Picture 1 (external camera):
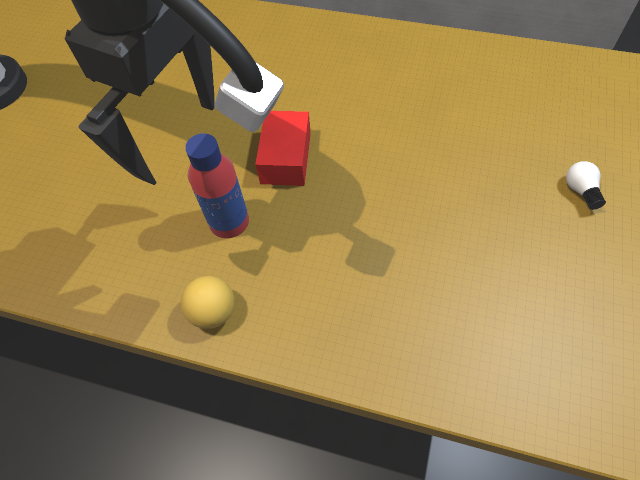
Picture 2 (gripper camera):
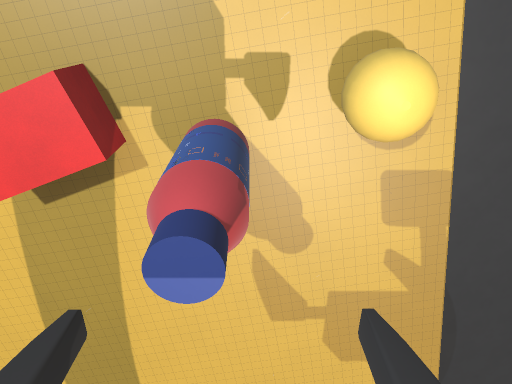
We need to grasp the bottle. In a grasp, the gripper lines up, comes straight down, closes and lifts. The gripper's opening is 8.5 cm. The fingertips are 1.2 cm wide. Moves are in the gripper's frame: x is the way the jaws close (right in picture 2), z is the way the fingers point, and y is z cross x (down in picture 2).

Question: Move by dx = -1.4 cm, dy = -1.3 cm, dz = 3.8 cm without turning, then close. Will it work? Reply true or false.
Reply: true

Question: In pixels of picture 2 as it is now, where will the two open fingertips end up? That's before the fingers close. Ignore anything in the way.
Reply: (81, 224) and (300, 224)

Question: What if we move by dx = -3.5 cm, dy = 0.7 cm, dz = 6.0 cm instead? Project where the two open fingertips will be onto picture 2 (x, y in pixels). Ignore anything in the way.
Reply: (64, 235) and (247, 236)

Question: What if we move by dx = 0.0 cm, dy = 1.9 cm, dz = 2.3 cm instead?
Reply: (118, 314) and (337, 313)

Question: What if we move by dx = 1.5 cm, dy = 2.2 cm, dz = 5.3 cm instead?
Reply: (173, 270) and (353, 270)
